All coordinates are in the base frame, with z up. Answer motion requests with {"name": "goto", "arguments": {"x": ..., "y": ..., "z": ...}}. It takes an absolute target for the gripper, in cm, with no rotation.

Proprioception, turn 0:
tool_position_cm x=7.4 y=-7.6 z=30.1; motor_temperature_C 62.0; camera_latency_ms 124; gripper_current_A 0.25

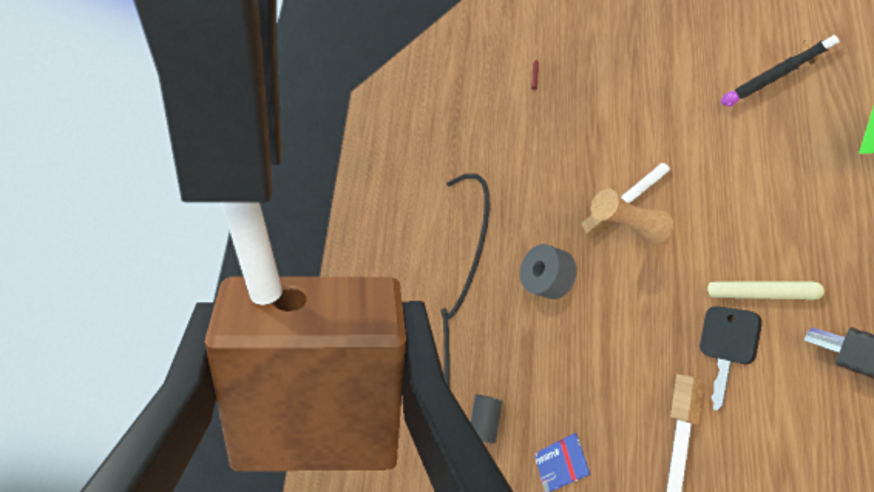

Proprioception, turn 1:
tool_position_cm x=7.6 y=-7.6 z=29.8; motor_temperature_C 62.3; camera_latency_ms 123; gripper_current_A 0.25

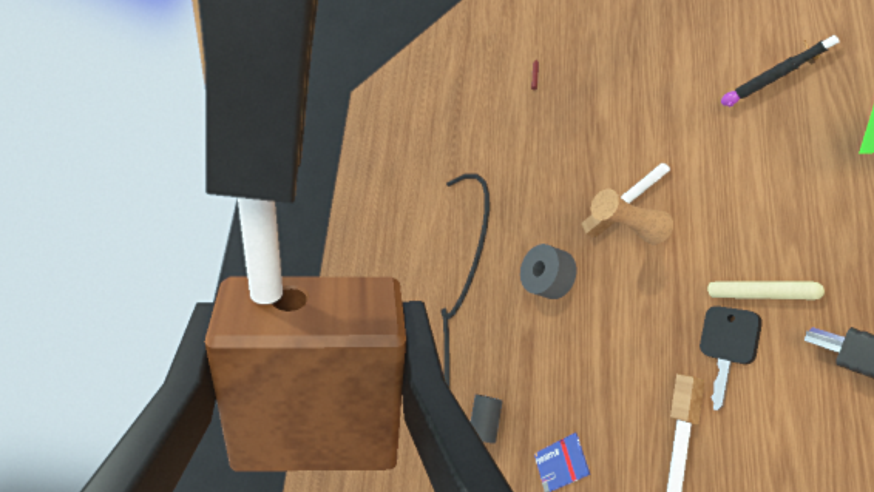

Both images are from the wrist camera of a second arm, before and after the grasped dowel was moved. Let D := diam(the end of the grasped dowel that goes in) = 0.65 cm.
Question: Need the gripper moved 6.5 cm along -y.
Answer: {"name": "goto", "arguments": {"x": 7.6, "y": -14.1, "z": 29.8}}
